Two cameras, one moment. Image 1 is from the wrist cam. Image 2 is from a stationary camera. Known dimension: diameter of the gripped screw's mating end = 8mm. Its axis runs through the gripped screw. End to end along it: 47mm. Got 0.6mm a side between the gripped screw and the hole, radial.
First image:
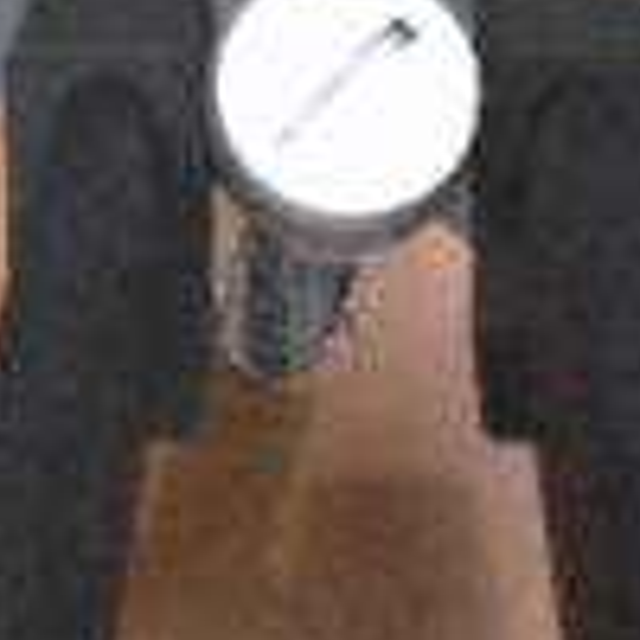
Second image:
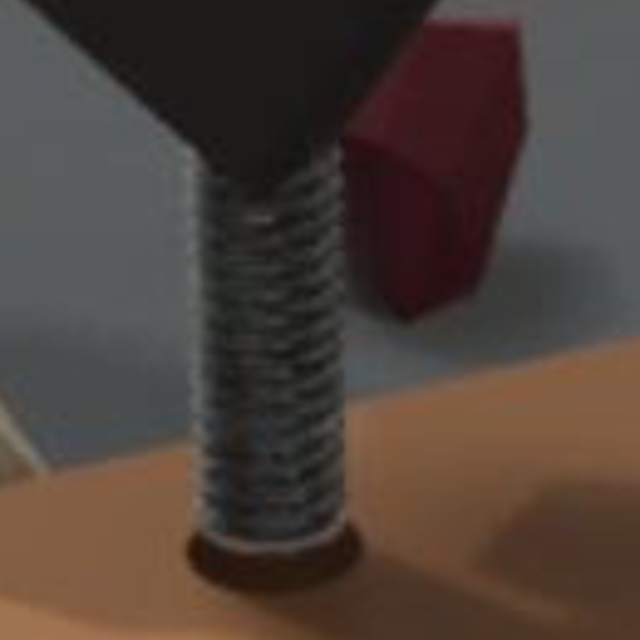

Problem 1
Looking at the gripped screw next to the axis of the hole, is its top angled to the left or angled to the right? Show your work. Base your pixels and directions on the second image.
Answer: Tip at (270, 523)
10 mm back along its center line: (266, 339)
If it were straight, that would be at (256, 347)
The difference has a component of 10.4 px to the right
At about 19.85 px/mm, that's 10.4 / 19.85 = 0.5 mm
Its top leans asin(0.5 / 10) = 3° that way, so its tip points to the left
=> Right

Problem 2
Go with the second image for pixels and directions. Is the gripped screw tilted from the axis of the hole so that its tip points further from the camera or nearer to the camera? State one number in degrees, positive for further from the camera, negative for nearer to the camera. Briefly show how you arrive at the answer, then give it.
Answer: If it were straight, the gripped screw would be seen about 60° from end-on
It's seen about 65° from end-on
Its top leans 65 - 60 = 5° further from the camera, so its tip points nearer to the camera
=> -5

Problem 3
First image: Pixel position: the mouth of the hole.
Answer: (286, 329)

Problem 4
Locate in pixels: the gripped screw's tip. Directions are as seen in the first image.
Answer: (275, 324)

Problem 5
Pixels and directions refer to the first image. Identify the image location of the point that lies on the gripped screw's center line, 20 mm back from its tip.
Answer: (303, 236)

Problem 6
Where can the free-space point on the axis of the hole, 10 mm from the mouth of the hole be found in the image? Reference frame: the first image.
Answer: (284, 286)

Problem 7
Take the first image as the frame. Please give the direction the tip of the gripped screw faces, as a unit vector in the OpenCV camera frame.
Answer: [-0.11, 0.34, 0.93]

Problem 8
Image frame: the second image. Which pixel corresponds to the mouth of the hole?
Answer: (274, 548)

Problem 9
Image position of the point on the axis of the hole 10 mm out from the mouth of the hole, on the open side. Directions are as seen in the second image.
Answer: (261, 372)

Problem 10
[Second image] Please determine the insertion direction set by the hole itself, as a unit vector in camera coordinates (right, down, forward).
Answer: [0.09, 0.96, 0.28]

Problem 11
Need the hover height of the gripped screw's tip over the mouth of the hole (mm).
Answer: 1.8

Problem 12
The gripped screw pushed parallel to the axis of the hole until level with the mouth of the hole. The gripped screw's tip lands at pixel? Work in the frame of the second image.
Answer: (272, 555)

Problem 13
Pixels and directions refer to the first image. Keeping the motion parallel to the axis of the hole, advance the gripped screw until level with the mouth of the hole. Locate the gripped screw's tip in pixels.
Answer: (275, 332)

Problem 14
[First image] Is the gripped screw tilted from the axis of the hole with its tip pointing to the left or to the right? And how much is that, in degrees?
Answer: 6° left

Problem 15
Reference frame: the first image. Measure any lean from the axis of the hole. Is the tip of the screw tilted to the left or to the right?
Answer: The tip is tilted to the left.
